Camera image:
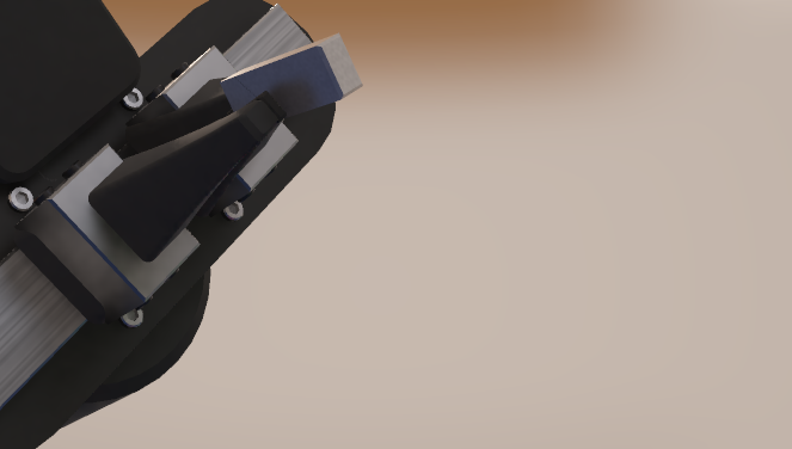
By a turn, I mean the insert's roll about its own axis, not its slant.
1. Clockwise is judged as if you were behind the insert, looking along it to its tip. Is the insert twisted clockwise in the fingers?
no
